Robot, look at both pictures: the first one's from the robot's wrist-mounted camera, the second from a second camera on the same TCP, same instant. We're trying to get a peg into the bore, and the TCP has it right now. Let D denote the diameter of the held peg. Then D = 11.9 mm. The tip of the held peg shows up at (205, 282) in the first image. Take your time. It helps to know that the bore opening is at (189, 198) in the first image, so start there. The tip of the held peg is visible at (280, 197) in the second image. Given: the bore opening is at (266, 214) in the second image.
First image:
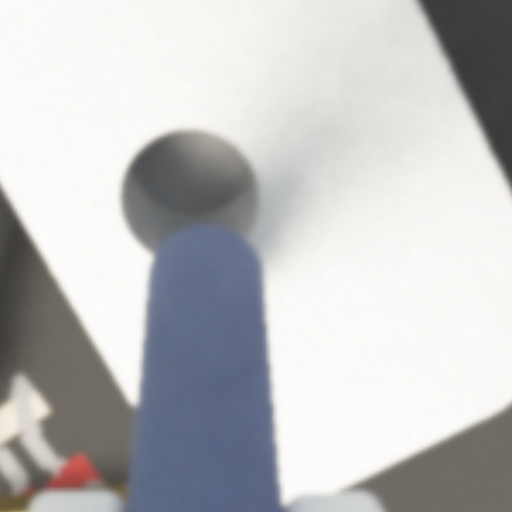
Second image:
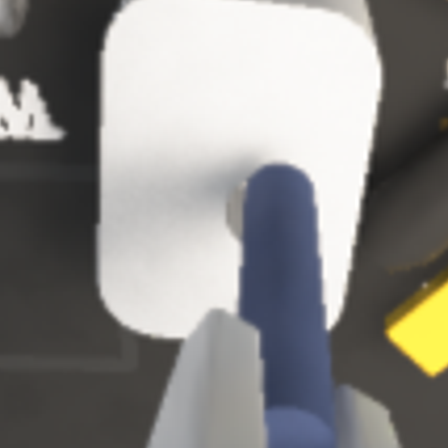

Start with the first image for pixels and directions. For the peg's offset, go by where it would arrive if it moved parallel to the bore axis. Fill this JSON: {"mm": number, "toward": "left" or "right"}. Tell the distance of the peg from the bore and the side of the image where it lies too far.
{"mm": 2, "toward": "right"}
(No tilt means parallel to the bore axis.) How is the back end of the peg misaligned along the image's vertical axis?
Tilted down
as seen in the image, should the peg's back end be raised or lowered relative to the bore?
it should be raised.
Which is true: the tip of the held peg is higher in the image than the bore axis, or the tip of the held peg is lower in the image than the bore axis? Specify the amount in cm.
lower, 0.7 cm
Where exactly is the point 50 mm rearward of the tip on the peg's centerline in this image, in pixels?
(205, 489)
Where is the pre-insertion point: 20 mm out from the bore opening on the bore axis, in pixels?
(184, 251)
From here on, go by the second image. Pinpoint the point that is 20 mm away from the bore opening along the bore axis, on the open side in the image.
(263, 271)
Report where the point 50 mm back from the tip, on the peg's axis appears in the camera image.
(281, 355)
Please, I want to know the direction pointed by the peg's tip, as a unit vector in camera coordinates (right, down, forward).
[-0.01, -0.53, 0.85]
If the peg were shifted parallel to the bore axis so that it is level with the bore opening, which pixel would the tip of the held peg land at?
(280, 179)
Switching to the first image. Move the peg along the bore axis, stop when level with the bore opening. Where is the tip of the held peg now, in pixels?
(206, 263)
